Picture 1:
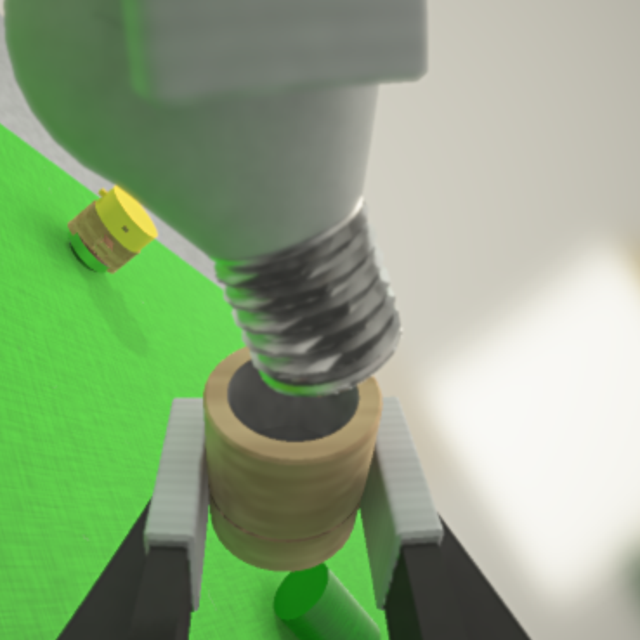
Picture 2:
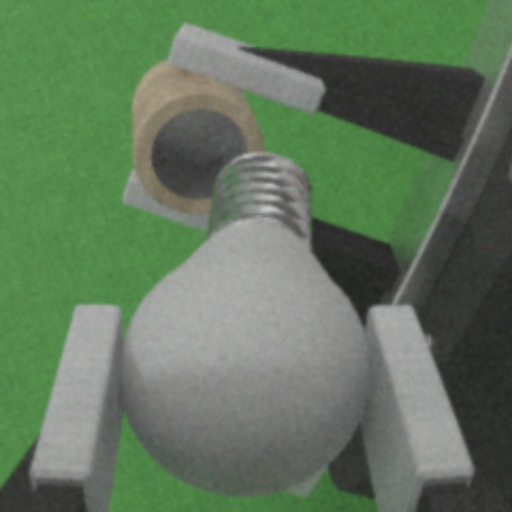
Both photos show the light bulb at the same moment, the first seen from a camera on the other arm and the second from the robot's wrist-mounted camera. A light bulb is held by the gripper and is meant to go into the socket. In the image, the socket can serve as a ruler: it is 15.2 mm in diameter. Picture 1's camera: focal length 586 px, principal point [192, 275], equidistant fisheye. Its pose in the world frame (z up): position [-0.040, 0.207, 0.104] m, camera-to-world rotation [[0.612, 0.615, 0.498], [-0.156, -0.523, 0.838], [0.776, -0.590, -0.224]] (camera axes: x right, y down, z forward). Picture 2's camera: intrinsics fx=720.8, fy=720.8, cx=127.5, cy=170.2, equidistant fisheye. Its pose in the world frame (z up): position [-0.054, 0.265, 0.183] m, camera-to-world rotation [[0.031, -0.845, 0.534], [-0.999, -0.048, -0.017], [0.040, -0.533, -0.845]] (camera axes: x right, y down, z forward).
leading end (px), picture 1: [330, 349]
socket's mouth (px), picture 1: [293, 392]
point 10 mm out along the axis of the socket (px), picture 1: [298, 322]
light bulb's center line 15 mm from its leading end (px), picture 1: [275, 201]
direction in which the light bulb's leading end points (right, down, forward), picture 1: [0.39, 0.84, 0.38]
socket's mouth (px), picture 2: [199, 155]
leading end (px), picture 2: [263, 188]
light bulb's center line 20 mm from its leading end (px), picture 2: [252, 298]
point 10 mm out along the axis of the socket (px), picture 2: [205, 181]
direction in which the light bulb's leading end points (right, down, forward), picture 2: [0.20, -0.65, 0.74]
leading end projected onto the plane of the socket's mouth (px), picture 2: [249, 155]
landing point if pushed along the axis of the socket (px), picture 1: [319, 441]
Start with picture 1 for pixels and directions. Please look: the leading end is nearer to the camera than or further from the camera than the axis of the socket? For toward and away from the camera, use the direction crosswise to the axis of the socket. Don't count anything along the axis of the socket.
nearer
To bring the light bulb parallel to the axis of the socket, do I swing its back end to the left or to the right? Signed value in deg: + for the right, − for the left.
+21
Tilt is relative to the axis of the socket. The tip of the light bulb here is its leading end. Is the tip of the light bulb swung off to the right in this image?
Yes.
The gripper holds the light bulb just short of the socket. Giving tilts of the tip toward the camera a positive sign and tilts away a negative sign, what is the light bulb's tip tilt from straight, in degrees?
+3°
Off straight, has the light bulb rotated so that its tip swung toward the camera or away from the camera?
Toward the camera
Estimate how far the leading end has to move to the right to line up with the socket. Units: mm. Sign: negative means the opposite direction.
-3.3
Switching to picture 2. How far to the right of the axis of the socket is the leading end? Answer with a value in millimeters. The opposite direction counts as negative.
+7.4
